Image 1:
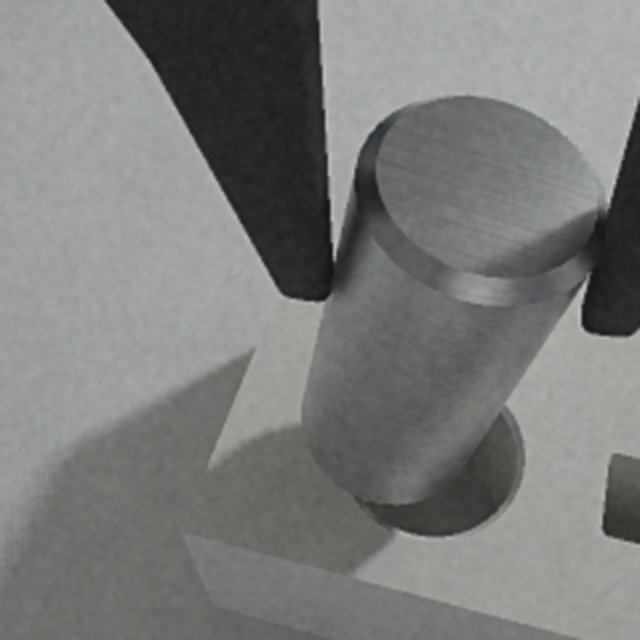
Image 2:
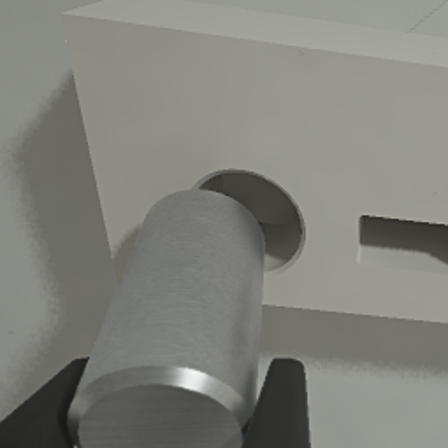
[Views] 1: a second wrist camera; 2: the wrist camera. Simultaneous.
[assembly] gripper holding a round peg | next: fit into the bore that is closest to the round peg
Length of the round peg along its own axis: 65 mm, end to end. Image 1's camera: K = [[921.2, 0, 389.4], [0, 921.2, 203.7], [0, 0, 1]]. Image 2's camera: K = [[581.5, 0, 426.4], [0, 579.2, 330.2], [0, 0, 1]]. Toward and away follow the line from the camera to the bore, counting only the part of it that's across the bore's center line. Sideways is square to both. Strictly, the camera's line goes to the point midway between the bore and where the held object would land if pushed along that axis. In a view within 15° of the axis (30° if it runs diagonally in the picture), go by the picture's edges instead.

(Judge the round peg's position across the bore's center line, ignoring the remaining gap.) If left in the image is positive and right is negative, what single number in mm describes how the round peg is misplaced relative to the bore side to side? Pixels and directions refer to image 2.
+6.5 mm

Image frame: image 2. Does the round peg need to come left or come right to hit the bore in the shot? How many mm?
Right, 6.5 mm

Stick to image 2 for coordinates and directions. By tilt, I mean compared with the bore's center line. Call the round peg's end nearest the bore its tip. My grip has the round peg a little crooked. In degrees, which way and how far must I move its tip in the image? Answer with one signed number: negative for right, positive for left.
-10°
